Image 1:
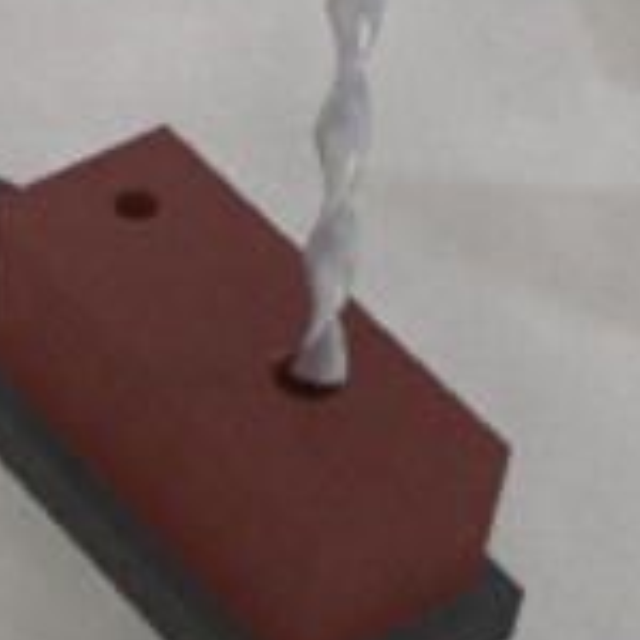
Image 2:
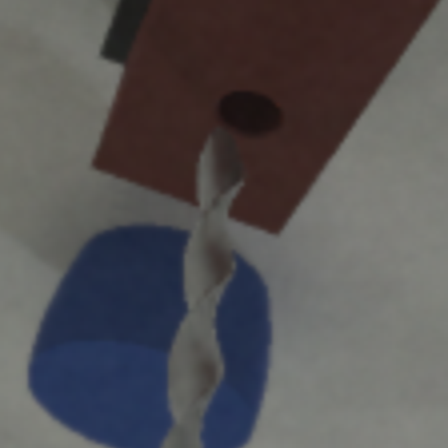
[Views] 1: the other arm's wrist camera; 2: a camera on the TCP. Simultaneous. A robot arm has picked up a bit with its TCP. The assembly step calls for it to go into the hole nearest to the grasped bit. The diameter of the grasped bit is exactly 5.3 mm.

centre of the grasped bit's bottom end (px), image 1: [319, 374]
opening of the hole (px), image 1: [308, 372]
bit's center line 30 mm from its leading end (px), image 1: [345, 101]
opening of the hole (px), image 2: [249, 115]
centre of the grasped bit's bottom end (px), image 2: [225, 143]
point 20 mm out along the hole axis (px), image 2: [211, 260]
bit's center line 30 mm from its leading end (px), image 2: [197, 358]
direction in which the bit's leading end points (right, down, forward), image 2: [0.13, -0.69, 0.72]
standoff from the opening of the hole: 2.7 mm
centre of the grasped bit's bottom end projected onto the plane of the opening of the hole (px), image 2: [230, 125]
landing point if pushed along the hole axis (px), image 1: [315, 393]
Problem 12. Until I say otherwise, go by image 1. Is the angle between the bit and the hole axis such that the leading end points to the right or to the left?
right
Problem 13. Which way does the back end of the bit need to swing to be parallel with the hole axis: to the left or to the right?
right
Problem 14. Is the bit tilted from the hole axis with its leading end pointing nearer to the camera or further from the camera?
nearer
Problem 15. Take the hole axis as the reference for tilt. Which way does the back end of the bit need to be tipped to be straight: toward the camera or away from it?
The back end needs to be tipped toward the camera.
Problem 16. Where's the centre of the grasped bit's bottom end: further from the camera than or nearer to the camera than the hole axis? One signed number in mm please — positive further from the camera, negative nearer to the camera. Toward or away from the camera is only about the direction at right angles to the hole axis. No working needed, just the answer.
-2.9
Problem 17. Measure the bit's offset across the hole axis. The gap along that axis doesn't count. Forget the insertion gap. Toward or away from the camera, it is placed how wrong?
Too much toward the camera
